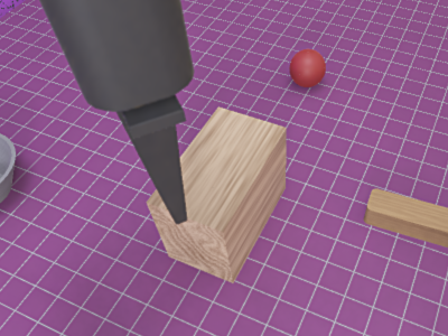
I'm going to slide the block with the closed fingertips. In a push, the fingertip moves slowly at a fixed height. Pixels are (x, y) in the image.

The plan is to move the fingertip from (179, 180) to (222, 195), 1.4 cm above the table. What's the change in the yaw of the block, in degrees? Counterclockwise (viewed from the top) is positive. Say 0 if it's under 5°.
-19
